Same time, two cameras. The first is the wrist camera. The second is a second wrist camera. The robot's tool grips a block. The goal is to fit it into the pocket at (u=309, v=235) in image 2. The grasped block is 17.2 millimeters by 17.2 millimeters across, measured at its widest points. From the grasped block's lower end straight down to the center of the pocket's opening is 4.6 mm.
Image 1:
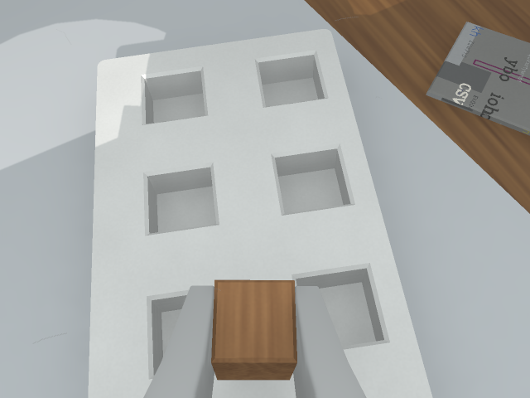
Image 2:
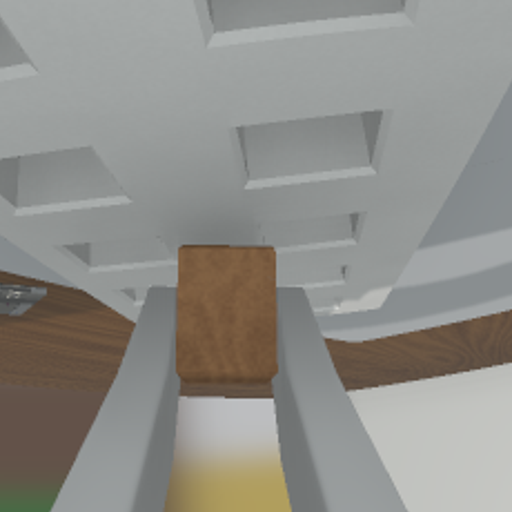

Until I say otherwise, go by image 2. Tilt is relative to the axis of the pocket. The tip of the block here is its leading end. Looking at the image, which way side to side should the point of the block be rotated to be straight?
Left

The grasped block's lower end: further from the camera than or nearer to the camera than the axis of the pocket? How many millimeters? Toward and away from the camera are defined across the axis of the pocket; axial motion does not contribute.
nearer, 6.7 mm

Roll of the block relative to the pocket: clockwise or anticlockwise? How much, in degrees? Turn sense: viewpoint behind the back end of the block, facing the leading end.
clockwise, 7°
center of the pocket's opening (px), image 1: x=188, y=329
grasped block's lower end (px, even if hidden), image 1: x=253, y=344
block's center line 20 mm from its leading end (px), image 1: x=254, y=323
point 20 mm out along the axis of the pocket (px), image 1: x=172, y=308
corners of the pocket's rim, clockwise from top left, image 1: x=150, y=299, x=222, y=288, x=229, y=362, x=152, y=374
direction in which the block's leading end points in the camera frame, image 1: [-0.03, 0.47, 0.88]
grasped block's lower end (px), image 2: x=226, y=257
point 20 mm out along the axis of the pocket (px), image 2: x=321, y=332
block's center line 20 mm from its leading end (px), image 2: x=226, y=362
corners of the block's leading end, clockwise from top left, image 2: x=183, y=245, x=270, y=245, x=264, y=268, x=187, y=267
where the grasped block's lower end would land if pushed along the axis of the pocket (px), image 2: x=224, y=234
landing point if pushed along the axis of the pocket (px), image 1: x=255, y=348

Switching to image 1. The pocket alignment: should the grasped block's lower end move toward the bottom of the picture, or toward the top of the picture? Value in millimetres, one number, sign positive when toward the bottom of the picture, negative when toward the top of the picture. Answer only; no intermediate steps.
-4.8

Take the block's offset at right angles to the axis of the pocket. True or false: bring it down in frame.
False

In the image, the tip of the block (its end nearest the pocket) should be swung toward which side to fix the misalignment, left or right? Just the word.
right

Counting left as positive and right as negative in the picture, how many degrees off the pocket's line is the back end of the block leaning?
-5°

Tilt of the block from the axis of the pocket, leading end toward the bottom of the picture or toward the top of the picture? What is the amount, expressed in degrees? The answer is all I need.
0°
